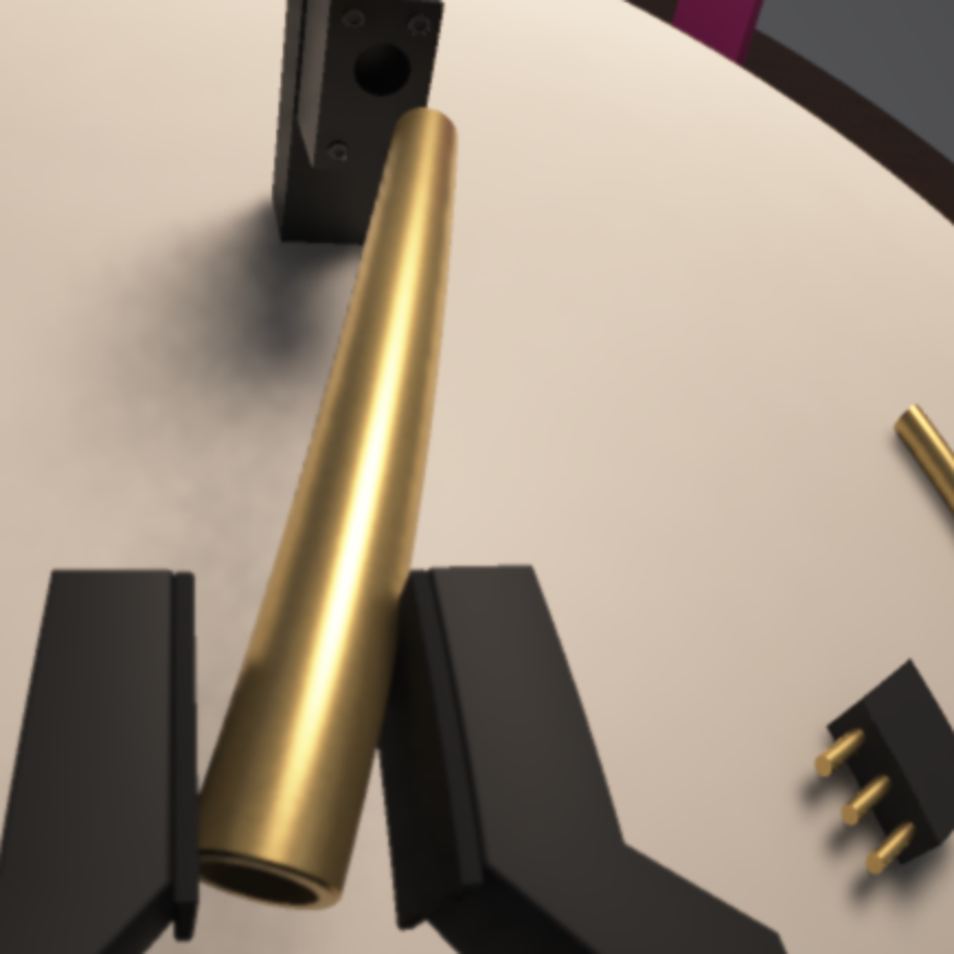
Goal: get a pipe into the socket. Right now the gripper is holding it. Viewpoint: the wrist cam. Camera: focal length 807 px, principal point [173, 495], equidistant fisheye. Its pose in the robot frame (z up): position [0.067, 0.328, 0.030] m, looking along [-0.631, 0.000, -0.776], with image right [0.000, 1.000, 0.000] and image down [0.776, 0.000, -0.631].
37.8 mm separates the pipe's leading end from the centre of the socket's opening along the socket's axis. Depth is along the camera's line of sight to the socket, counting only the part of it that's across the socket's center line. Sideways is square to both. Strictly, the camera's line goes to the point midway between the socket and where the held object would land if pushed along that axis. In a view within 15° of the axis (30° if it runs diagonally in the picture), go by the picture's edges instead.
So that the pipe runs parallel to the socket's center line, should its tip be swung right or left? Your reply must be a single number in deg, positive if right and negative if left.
-14
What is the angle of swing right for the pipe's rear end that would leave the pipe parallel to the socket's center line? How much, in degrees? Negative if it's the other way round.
+14
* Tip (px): [425, 138]
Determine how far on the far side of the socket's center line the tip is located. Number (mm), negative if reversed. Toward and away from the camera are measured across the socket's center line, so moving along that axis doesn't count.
-1
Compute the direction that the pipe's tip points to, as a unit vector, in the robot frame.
[-0.95, 0.31, -0.03]
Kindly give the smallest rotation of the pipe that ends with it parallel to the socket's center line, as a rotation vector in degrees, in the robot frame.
[0, 2, 18]
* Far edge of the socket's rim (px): [395, 92]
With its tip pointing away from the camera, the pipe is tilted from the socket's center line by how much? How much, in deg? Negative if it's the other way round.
+12
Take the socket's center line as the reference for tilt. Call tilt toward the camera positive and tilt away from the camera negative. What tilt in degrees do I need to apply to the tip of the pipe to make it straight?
+12°
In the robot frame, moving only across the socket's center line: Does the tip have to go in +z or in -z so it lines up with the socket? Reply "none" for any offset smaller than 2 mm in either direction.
none
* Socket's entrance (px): [382, 70]
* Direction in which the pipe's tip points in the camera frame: [0.31, -0.72, 0.62]
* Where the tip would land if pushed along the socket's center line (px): [383, 66]
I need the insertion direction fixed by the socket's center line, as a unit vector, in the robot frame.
[-1.00, 0.00, 0.00]
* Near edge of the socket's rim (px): [368, 47]
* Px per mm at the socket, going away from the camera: 4.0
